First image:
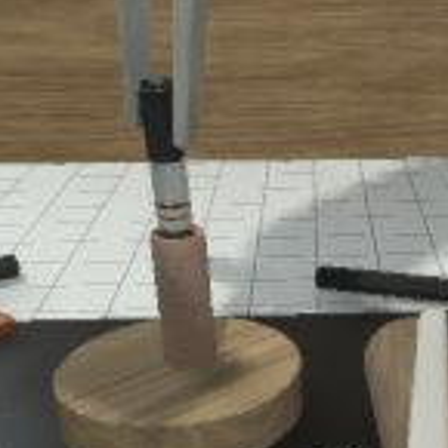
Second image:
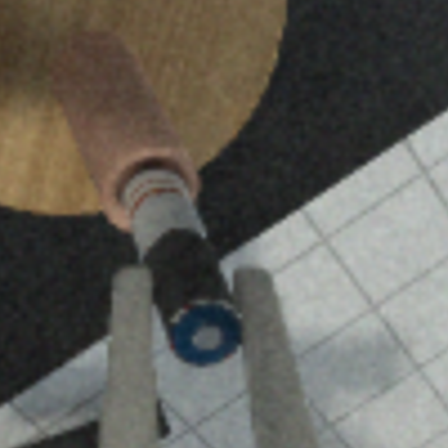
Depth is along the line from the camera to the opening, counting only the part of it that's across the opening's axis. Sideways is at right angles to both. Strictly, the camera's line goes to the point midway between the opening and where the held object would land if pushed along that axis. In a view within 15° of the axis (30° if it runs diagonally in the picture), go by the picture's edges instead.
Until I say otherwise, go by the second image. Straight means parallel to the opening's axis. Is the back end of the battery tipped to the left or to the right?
left
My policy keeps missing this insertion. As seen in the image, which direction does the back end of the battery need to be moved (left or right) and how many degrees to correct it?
Right, 2 degrees
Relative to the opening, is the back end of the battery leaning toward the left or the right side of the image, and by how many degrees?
Toward the left side, 2 degrees
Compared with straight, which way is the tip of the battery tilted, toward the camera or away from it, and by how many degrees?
Away from the camera, 10°
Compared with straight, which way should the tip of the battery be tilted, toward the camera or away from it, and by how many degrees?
Toward the camera, 10°
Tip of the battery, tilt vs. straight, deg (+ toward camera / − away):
-10°
